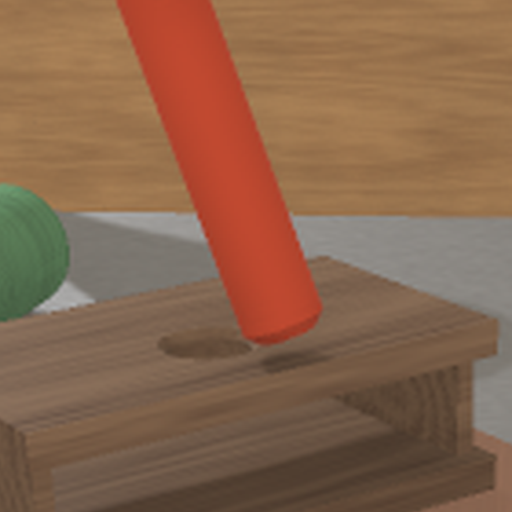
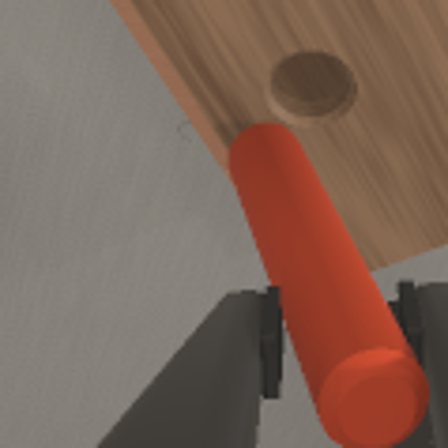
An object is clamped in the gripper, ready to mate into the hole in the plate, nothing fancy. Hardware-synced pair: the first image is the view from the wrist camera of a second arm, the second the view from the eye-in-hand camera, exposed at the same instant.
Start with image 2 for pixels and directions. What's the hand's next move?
Swing the object's tail end 10° left and 18° farther from the camera, pivoting on its tip. Move the object 8 mm right and 11 mm closer to the camera. Then push it straight in.
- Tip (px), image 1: [287, 335]
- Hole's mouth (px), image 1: [208, 343]
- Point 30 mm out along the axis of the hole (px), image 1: [198, 139]
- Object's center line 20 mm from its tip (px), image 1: [238, 203]
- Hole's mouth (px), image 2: [310, 89]
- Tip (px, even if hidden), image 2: [263, 153]
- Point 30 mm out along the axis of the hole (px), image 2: [311, 211]
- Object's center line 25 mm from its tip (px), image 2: [289, 213]
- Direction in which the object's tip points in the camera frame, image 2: [-0.22, -0.24, 0.95]
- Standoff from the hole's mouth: 3 mm
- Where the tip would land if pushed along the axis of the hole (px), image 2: [263, 143]
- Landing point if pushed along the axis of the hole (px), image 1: [288, 354]
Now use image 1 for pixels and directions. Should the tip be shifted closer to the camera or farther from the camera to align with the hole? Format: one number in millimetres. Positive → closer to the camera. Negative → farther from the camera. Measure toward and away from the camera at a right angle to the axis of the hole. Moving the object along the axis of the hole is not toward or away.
-7
